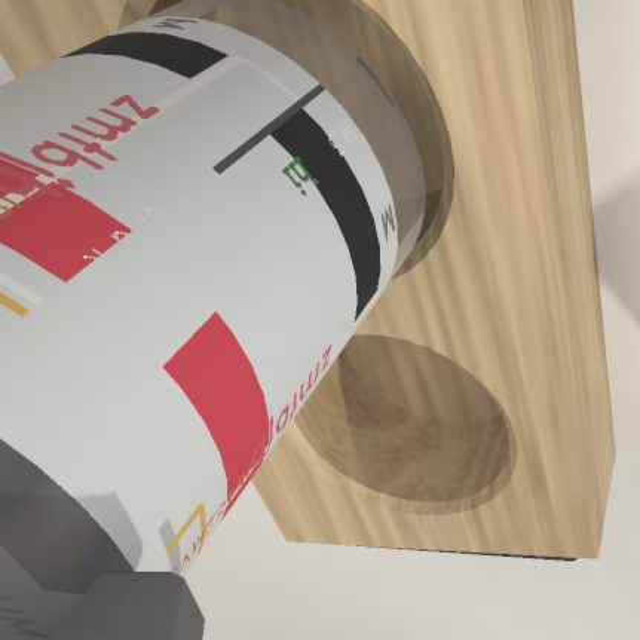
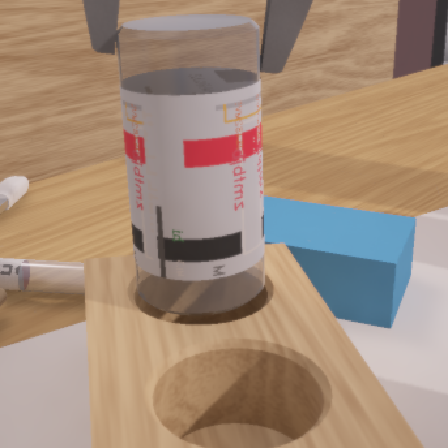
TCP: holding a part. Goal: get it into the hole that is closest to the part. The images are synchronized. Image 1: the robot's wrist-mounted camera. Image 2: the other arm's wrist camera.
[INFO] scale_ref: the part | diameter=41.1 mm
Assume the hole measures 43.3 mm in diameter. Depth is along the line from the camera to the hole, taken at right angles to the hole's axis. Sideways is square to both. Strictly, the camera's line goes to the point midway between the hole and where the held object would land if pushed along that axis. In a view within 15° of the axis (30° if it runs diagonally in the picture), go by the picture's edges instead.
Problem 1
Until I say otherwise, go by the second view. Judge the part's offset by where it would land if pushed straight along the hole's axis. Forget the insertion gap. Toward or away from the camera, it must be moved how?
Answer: Away from the camera

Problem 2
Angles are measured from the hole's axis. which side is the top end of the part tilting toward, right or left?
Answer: left
